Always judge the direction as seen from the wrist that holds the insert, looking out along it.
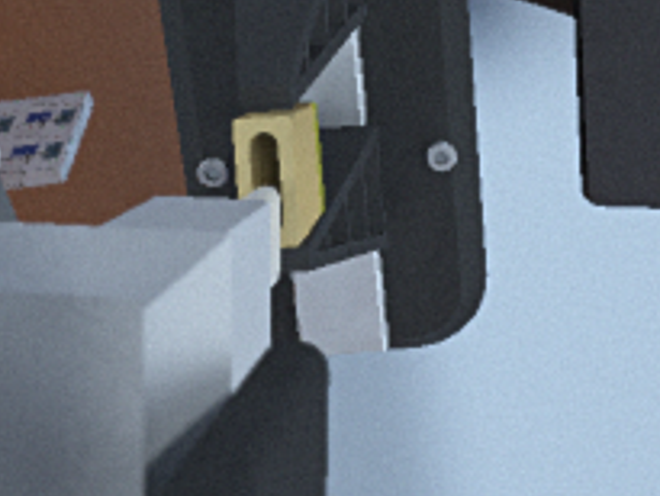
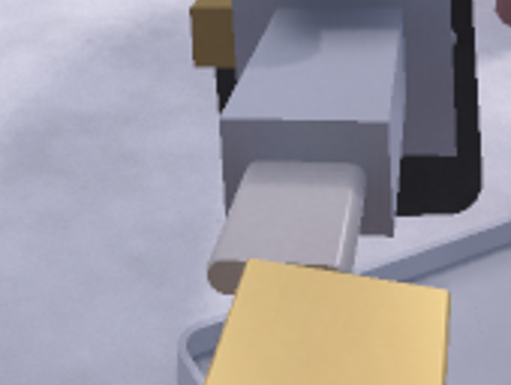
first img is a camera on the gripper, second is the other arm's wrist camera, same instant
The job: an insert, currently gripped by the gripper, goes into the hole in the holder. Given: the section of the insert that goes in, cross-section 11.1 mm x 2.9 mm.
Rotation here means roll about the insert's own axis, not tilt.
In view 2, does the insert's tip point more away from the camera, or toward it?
Toward
